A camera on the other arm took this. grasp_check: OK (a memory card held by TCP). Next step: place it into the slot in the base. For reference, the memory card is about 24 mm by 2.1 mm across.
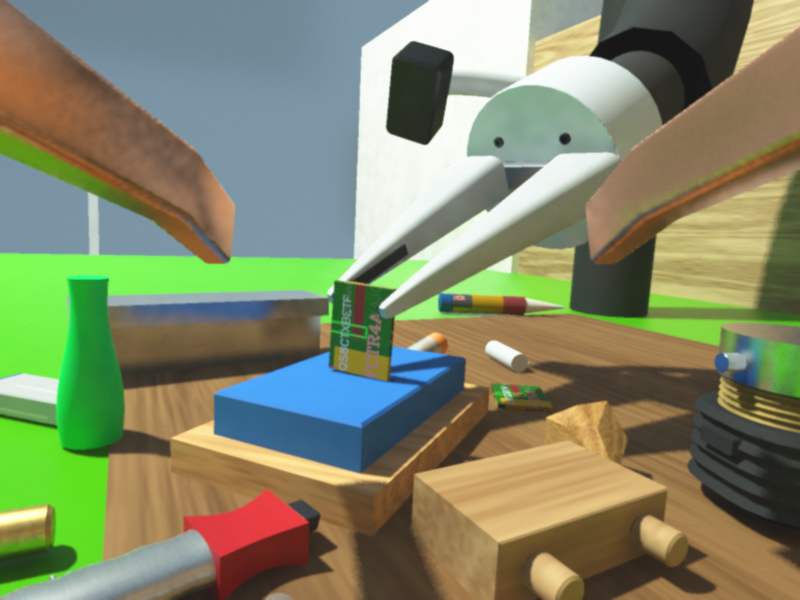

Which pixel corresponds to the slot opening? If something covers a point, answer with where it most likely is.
[363, 375]
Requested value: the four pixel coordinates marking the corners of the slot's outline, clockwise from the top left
[331, 370], [335, 369], [396, 380], [393, 382]
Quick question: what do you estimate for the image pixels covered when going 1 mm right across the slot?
2.8
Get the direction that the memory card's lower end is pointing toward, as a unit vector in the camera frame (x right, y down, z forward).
[-0.08, 0.99, 0.14]
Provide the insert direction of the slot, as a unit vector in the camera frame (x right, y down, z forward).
[-0.05, 0.99, 0.12]
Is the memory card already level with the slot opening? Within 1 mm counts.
yes
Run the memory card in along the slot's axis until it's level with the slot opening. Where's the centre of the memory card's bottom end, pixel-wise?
[358, 375]
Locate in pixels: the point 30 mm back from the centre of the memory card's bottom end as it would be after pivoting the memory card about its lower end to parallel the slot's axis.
[361, 289]
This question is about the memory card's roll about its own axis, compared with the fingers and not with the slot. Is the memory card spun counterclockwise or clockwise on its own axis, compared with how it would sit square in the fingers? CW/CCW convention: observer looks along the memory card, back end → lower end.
counterclockwise
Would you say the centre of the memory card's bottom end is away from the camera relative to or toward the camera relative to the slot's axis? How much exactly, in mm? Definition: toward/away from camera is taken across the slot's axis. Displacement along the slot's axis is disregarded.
toward, 0.6 mm
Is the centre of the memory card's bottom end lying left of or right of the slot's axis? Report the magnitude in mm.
left, 1.8 mm
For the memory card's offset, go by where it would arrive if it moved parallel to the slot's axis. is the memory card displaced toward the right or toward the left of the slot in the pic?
toward the left
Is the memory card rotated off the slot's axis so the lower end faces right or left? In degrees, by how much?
left, 2 degrees
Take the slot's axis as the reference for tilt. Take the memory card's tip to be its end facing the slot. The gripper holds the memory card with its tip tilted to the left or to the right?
The tip is tilted to the left.
